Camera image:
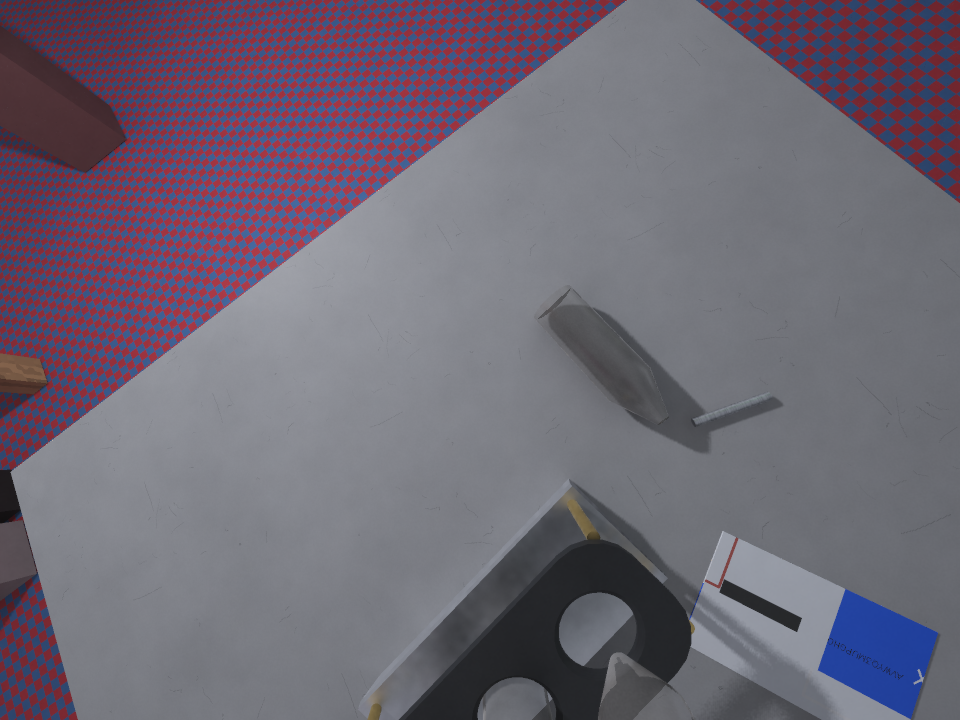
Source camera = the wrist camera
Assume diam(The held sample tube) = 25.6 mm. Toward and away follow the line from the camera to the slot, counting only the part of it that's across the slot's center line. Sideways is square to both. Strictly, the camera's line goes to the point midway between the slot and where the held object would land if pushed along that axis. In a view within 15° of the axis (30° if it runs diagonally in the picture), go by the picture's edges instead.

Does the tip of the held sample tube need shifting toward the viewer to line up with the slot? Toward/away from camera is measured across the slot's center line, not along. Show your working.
Leading end at x=619, y=662, slot at x=599, y=635
Gap along the axis ≈ 12.1 mm
Pushed straight in, it lands at x=607, y=636
Its miss has a component of 3.6 px away from the viewer
Scale that way ≈ 2.72 px/mm
Offset = 3.6 / 2.72 = 1.3 mm
Answer: yes
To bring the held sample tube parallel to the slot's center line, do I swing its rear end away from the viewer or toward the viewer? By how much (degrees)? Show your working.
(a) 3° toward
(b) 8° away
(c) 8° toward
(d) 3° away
Leading end at x=619, y=662
20 mm back along its center line: x=640, y=714
If it were straight, that would be at x=644, y=717
The difference has a component of 4.2 px toward the viewer
At about 3.52 px/mm, that's 4.2 / 3.52 = 1.2 mm
Its rear end leans asin(1.2 / 20) = 3° that way, so its leading end points away from the viewer
Answer: d
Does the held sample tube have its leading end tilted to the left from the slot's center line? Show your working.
Leading end at x=619, y=662
20 mm back along its center line: x=640, y=714
If it were straight, that would be at x=644, y=717
The difference has a component of 2.3 px to the left
At about 3.52 px/mm, that's 2.3 / 3.52 = 0.7 mm
Its rear end leans asin(0.7 / 20) = 2° that way, so its leading end points to the right
Answer: no
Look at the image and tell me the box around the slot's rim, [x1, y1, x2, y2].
[559, 595, 639, 675]
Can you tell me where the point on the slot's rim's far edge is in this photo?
x=616, y=672
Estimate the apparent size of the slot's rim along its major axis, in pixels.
80
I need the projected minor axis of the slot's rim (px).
80
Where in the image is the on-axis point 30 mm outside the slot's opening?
x=632, y=709
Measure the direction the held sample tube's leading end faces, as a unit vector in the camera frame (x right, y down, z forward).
[0.05, 0.04, 1.00]
